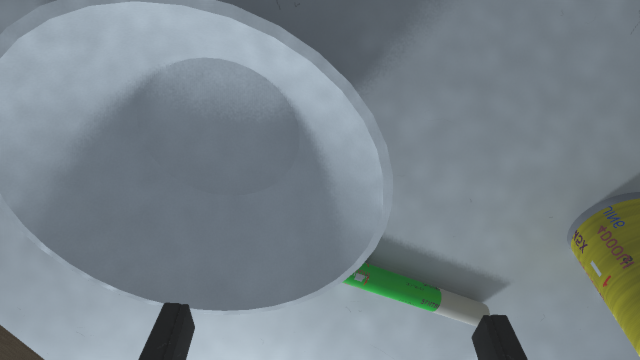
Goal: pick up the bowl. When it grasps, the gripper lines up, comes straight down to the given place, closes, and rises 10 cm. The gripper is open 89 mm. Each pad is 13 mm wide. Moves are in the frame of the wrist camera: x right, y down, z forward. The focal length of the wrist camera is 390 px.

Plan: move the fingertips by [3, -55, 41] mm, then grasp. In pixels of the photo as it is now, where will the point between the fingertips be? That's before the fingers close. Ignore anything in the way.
[338, 154]

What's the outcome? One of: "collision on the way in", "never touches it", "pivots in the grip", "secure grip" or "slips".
pivots in the grip

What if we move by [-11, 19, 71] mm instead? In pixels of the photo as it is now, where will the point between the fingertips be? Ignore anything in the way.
[306, 306]

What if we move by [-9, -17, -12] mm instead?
[304, 276]
